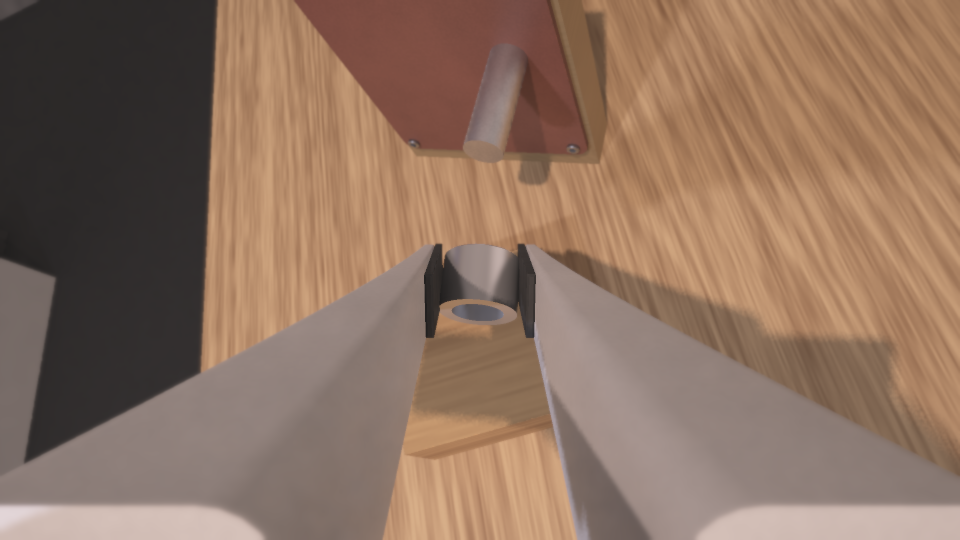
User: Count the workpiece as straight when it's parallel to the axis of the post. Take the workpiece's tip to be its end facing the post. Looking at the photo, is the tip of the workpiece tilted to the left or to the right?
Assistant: To the left.
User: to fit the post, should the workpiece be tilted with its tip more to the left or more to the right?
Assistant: right
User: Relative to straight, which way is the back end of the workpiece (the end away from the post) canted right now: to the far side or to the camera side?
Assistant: Camera side
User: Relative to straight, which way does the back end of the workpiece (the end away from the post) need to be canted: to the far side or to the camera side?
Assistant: Far side
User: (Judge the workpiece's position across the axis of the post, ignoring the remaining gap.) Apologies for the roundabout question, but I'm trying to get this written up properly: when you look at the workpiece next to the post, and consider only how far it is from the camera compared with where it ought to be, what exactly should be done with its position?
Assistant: Move it farther from the camera
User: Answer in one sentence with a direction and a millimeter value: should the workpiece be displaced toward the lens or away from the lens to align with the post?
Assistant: It should be displaced 14.4 mm away from the lens.
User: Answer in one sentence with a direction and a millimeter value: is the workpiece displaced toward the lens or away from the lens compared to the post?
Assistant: It is displaced 14.4 mm toward the lens.
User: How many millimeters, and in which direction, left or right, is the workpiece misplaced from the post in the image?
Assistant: 7.6 mm, right
